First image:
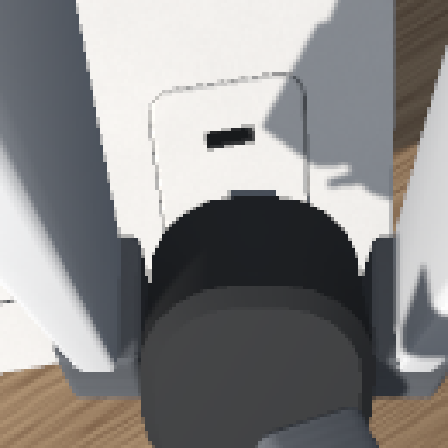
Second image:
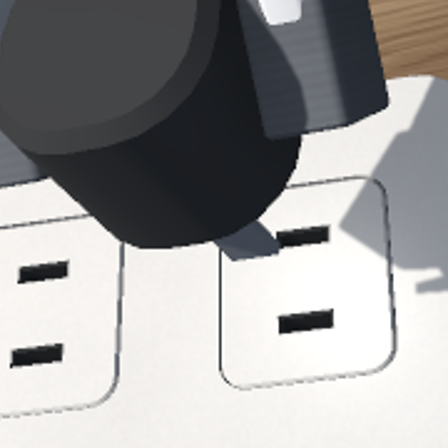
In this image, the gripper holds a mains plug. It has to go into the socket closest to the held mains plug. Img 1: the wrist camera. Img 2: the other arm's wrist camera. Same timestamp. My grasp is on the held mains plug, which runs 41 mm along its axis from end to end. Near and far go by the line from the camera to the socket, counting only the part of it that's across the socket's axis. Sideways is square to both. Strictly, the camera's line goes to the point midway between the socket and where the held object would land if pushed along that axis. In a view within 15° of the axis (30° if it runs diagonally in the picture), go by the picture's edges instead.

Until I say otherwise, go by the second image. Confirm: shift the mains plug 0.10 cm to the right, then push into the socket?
Not yet. Tilt the mains plug's back end 9.4° to the right and 4.4° toward the viewer, pivoting on its tip. Roll it 5.1° anticlockwise, as seen from its back end. Then make that move, and slide it straight in.
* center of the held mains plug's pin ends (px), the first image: (251, 235)
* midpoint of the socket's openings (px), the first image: (233, 177)
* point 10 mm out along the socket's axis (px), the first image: (245, 205)
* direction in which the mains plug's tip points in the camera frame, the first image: [0.00, -0.66, 0.75]
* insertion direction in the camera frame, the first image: [-0.18, -0.64, 0.75]
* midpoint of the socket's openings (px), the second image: (304, 278)
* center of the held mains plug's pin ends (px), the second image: (260, 208)
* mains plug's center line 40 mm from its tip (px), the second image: (102, 31)
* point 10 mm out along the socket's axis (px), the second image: (287, 243)
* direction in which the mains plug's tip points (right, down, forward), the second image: [0.41, 0.54, 0.74]
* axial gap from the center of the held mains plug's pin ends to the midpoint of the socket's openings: 1.98 cm
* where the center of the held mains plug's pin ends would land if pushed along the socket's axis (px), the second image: (296, 279)
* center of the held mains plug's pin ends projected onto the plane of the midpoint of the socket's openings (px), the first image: (227, 178)
